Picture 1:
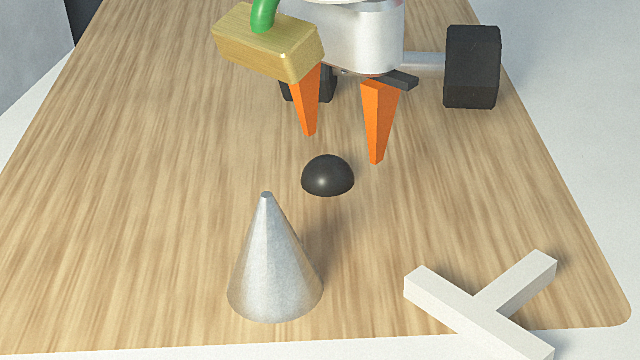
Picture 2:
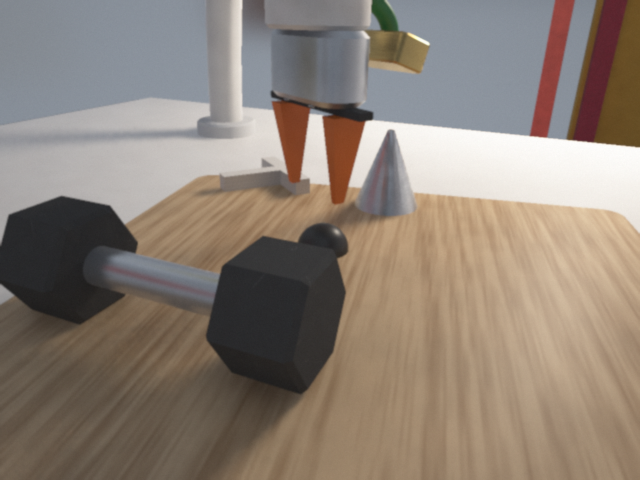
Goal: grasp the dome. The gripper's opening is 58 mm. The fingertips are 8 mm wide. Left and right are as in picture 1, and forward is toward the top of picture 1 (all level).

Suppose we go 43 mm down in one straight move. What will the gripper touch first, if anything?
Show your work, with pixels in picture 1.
Path of the gripper's tip: (342, 147) to (343, 195)
Height above the table: 41 mm to -2 mm
After 22 mm, a finger hits the dome at (316, 158).
Answer: The dome
